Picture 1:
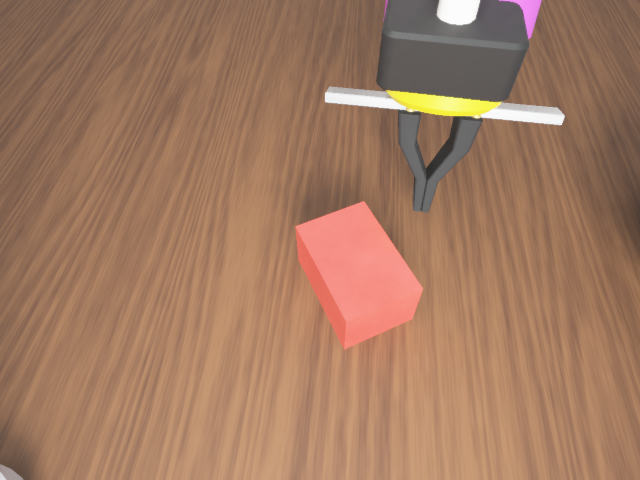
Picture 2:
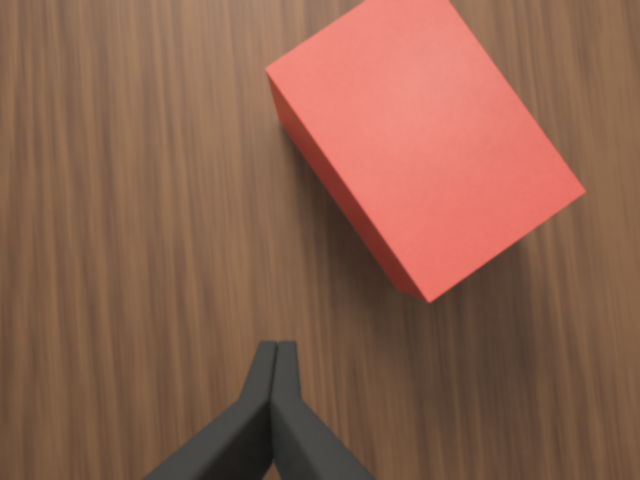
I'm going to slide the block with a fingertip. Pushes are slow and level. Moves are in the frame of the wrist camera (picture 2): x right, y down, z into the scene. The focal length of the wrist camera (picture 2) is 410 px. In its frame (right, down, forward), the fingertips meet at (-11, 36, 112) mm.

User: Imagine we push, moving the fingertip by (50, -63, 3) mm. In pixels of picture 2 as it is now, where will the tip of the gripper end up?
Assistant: (459, 143)

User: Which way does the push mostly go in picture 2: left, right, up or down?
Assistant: up

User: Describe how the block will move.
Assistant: It slides, and turns counterclockwise by about 45° (seen from above).
